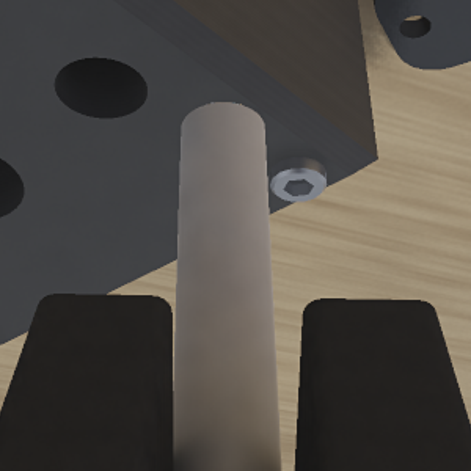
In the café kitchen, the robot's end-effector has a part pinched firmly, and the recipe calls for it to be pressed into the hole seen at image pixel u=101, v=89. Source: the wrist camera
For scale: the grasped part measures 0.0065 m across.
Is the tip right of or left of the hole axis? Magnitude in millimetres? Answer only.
Right, 10.0 mm
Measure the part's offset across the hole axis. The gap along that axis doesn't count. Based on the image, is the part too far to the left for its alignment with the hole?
No
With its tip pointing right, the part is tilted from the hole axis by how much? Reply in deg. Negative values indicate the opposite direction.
-1
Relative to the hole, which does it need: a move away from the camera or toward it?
away
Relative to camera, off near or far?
Near
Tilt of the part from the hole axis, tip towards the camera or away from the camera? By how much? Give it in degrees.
0°
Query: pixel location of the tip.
(222, 124)
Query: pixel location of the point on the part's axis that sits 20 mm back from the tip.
(225, 376)
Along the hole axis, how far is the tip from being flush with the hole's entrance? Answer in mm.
5.2 mm
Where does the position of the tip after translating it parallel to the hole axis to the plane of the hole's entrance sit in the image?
(224, 75)
